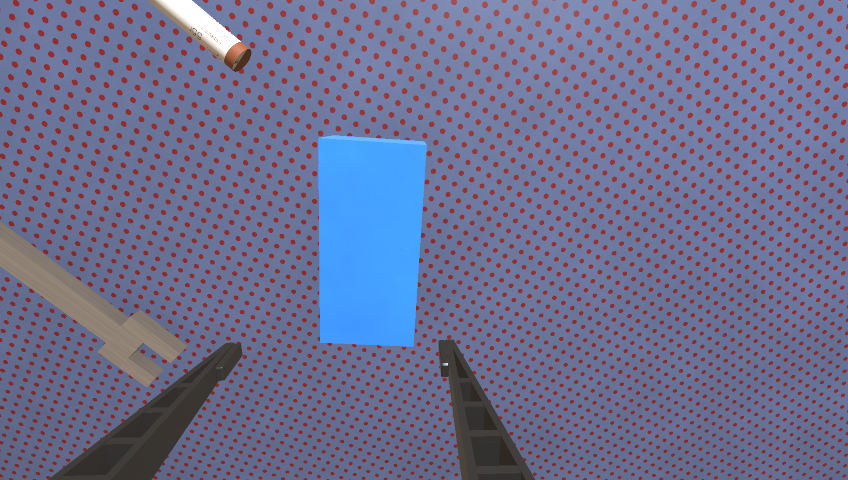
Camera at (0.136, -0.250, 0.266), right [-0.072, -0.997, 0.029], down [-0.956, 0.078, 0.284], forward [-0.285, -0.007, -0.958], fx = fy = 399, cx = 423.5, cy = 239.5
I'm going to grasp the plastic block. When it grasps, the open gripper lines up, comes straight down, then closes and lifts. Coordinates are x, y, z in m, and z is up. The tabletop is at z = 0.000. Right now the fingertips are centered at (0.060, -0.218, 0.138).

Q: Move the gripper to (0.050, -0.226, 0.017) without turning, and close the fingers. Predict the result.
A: A finger hits the plastic block on the way in.

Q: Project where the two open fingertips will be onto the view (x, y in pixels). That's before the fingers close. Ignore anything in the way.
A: (332, 261) and (439, 260)

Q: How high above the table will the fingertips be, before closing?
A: 0.017 m
